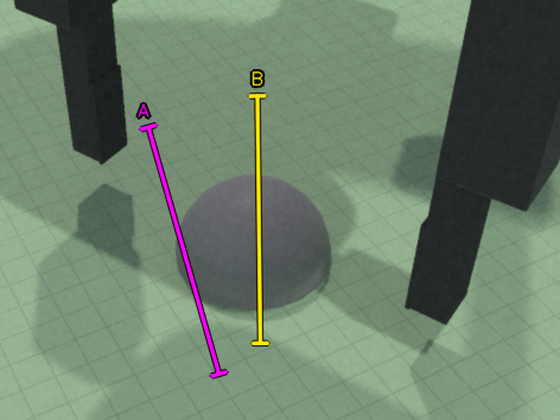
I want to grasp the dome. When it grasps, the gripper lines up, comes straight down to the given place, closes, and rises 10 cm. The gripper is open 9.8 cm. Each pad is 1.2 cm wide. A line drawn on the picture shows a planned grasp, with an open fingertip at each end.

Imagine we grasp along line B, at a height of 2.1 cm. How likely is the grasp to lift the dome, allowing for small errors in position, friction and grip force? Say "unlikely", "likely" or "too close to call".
unlikely
